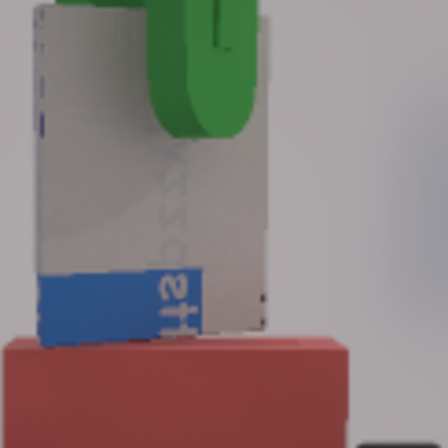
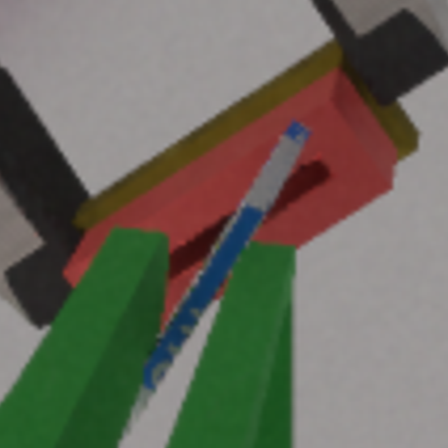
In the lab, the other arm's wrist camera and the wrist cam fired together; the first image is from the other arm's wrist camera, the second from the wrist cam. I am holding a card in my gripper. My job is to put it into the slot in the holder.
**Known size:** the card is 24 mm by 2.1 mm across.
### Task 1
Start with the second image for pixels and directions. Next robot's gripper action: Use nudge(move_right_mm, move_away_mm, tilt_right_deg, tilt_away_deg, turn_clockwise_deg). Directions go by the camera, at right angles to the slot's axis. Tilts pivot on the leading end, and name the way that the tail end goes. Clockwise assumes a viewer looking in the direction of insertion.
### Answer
nudge(-1.1, 1.5, 3, 2, 24)
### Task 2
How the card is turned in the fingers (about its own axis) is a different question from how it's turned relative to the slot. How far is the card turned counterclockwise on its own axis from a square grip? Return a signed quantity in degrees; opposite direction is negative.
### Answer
-26
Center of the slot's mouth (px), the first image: (174, 342)
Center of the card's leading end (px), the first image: (155, 337)
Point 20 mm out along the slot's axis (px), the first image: (174, 141)
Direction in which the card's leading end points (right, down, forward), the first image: [0.00, 0.99, 0.12]
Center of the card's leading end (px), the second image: (240, 224)
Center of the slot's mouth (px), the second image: (225, 231)
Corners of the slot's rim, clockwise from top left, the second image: (121, 284), (318, 157), (332, 177), (135, 303)
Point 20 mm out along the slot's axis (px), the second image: (199, 300)
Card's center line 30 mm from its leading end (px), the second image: (188, 314)
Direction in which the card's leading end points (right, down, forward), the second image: [0.11, -0.28, 0.95]
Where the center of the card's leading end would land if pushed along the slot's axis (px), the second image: (240, 222)
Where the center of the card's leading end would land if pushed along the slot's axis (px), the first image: (155, 342)
